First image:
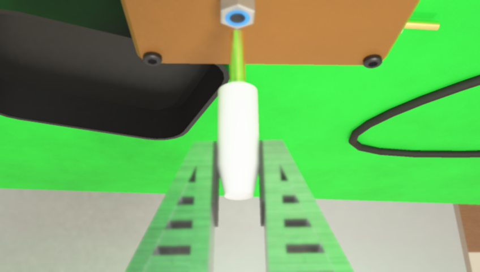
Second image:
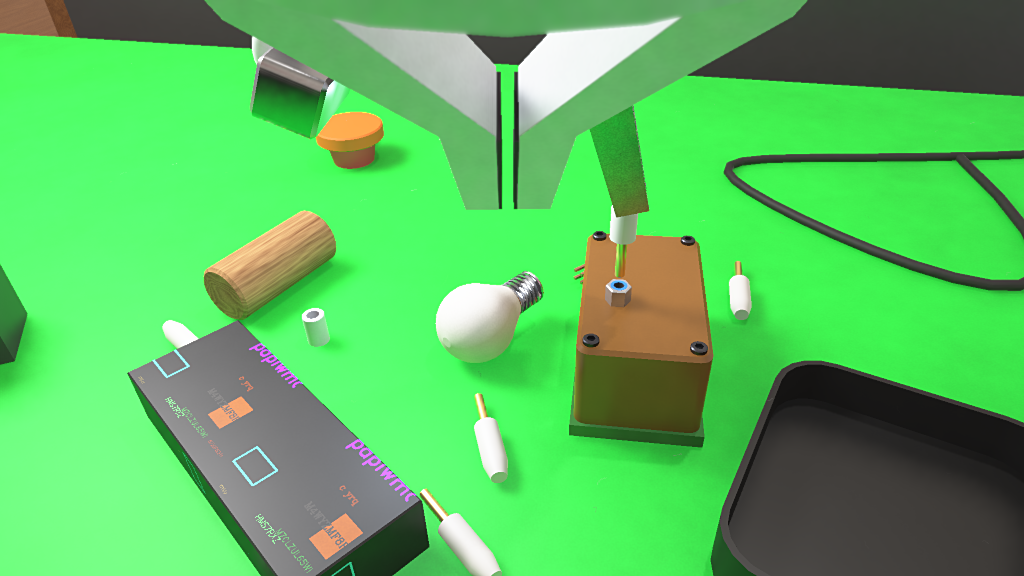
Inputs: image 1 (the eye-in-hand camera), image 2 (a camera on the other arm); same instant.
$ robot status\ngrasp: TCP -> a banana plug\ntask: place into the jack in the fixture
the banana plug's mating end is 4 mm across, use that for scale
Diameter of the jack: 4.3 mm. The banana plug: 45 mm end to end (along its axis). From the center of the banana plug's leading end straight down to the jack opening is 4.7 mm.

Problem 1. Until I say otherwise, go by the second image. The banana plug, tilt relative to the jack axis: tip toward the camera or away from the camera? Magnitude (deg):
0°
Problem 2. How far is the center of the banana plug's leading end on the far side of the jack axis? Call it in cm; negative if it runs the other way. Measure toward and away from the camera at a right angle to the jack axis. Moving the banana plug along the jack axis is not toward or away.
-0.01
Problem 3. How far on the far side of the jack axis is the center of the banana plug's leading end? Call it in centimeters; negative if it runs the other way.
-0.01
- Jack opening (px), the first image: (237, 18)
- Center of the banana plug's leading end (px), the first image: (237, 32)
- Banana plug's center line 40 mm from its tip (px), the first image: (238, 175)
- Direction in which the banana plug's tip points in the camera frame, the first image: [-0.01, -0.92, 0.40]
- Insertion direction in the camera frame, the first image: [-0.01, -0.92, 0.40]
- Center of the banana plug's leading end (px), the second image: (619, 275)
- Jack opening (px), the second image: (618, 285)
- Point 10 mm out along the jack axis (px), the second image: (620, 264)
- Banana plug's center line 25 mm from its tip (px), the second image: (624, 221)
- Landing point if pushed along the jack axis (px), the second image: (618, 285)
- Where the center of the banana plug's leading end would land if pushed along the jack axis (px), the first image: (237, 18)
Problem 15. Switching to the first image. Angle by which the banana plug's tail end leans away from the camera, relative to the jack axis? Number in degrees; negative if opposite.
0
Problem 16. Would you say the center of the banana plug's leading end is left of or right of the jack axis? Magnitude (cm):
Left, 0.01 cm
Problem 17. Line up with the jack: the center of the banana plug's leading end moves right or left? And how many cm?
Right, 0.01 cm
